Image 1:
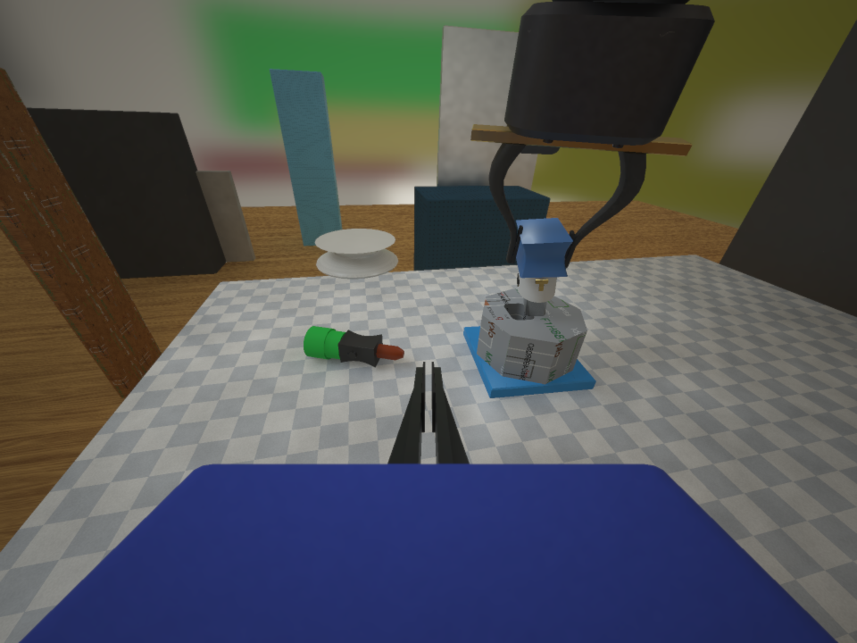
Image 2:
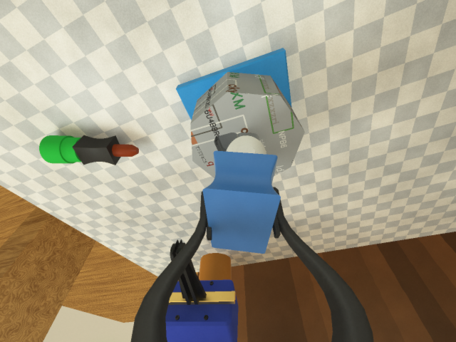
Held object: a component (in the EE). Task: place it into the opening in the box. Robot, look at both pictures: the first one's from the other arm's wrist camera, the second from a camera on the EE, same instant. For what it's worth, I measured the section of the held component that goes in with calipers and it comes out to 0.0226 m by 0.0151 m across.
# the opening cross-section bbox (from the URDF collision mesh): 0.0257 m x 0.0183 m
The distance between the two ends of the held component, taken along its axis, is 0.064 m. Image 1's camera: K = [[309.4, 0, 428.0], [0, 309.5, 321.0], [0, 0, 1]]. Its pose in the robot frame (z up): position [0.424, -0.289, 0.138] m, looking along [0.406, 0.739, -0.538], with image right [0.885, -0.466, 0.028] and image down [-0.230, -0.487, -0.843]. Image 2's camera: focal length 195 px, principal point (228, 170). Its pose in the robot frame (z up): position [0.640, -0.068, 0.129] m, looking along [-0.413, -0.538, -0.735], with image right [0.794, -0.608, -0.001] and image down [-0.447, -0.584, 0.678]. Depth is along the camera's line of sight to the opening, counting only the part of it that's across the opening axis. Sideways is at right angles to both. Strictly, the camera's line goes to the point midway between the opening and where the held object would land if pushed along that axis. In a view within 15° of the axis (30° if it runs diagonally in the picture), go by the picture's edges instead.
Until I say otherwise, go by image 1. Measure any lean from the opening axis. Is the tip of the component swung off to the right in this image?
Yes.
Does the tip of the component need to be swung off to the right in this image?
No.
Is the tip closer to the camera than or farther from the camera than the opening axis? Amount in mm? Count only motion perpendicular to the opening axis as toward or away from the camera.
Farther, 6.1 mm
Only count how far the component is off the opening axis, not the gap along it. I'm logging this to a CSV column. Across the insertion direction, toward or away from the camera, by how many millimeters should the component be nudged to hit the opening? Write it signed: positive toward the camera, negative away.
6.1
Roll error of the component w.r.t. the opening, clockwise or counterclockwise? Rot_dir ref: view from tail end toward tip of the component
Clockwise
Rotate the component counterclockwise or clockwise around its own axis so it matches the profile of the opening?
Counterclockwise
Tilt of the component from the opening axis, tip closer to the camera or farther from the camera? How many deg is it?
Farther, 3°
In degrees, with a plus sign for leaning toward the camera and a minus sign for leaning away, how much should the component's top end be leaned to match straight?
-3°
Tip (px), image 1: (533, 309)
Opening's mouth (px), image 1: (518, 311)
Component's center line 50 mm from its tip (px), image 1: (539, 249)
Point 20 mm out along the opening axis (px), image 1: (523, 288)
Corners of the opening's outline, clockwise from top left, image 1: (502, 304), (523, 303), (536, 319), (513, 320)
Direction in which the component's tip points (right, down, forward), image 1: [0.10, 0.83, 0.54]
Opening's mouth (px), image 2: (230, 148)
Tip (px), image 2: (247, 145)
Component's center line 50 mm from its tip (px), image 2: (241, 203)
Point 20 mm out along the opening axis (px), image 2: (230, 167)
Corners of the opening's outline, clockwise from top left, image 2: (212, 137), (237, 130), (246, 159), (223, 164)
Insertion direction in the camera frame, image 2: [0.00, -0.68, 0.74]
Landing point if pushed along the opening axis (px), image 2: (247, 144)
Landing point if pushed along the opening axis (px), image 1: (533, 310)
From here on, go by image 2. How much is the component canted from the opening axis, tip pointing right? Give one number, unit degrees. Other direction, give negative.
7
